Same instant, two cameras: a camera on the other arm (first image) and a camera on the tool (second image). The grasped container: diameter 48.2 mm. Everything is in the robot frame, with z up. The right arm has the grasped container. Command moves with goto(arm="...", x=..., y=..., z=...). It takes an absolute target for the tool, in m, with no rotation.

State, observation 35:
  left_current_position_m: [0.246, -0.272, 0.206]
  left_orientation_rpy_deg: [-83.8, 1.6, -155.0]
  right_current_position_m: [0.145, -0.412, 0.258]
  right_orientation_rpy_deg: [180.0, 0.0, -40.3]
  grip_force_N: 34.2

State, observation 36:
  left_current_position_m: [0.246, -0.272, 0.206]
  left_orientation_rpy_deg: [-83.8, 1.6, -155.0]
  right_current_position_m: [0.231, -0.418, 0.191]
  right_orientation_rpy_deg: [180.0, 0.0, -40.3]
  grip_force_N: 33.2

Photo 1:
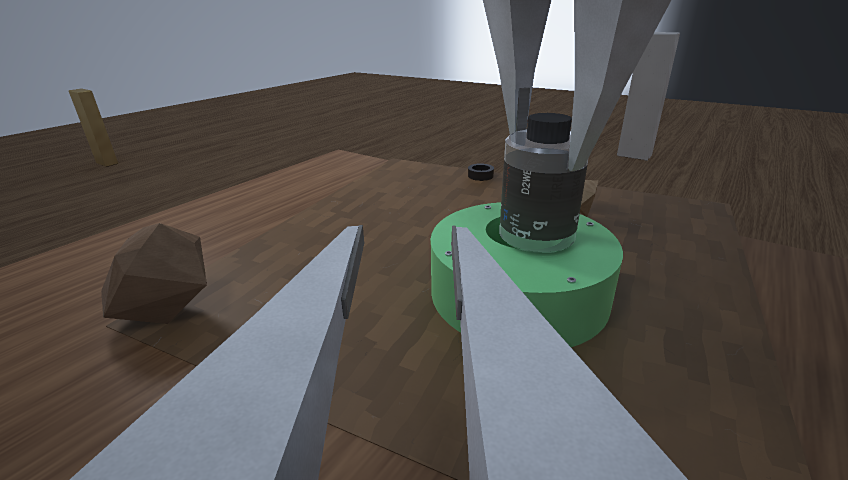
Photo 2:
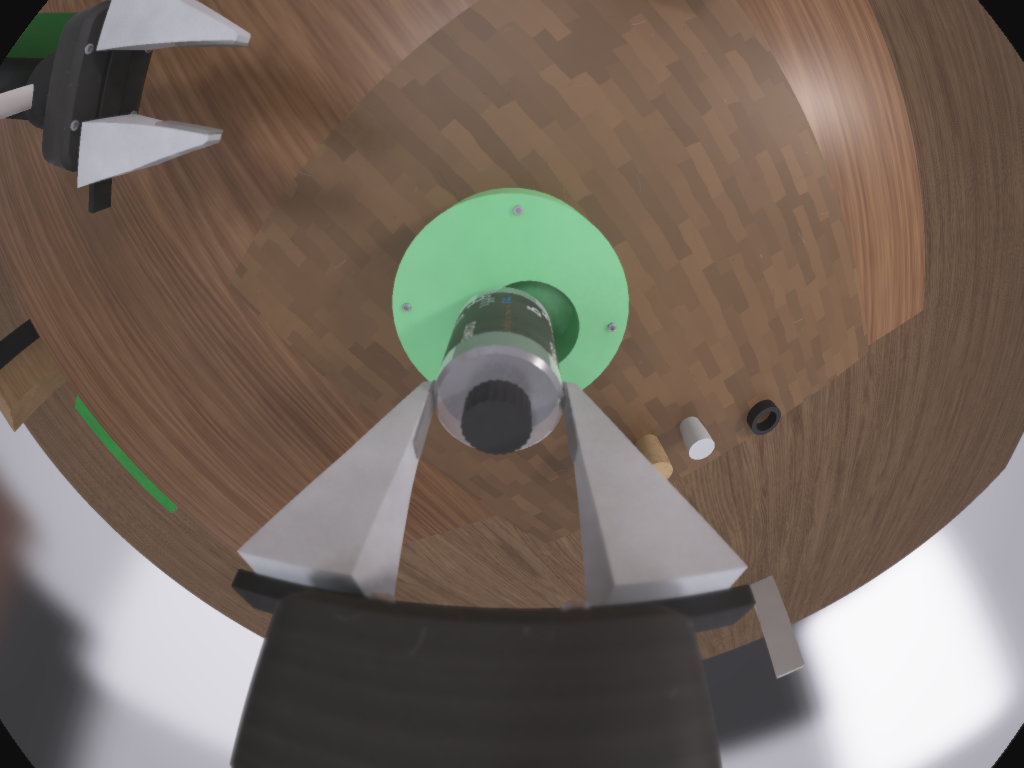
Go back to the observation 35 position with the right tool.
goto(arm="right", x=0.145, y=-0.412, z=0.258)
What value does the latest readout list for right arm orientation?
[180.0, 0.0, -40.3]
